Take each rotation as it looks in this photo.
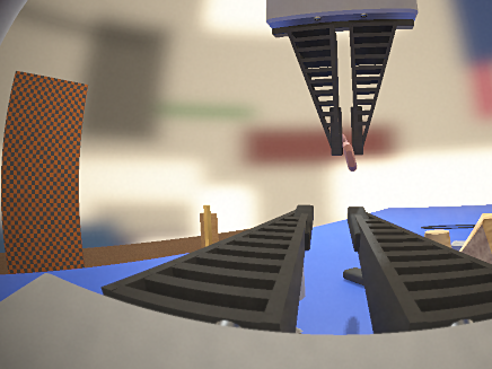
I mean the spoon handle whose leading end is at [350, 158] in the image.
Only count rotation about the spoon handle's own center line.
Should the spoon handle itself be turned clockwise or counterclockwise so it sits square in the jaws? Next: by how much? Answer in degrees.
Clockwise, 12.5°
